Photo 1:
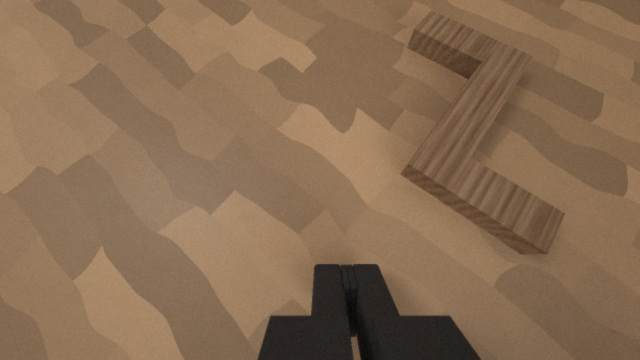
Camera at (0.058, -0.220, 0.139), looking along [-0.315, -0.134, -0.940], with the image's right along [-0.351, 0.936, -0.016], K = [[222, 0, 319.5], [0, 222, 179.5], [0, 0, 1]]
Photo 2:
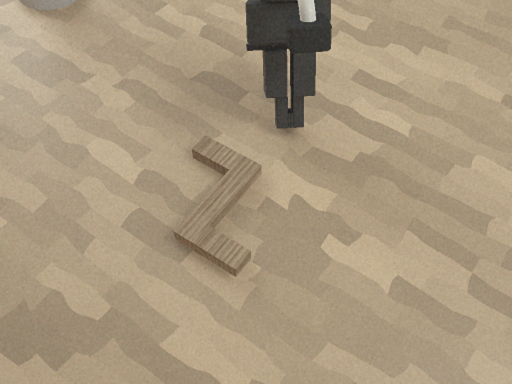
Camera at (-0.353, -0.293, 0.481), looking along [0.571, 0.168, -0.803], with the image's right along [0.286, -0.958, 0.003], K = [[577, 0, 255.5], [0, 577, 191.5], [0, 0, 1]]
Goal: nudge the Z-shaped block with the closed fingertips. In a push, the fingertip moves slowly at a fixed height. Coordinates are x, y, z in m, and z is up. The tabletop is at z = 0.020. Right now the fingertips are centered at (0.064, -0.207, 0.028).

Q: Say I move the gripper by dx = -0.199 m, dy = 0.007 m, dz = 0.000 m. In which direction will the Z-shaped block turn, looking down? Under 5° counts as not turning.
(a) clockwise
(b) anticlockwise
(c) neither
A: a

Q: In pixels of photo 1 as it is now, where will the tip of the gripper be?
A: (441, 9)

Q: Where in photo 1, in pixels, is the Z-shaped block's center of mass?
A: (469, 113)

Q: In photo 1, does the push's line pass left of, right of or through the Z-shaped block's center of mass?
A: Left of it
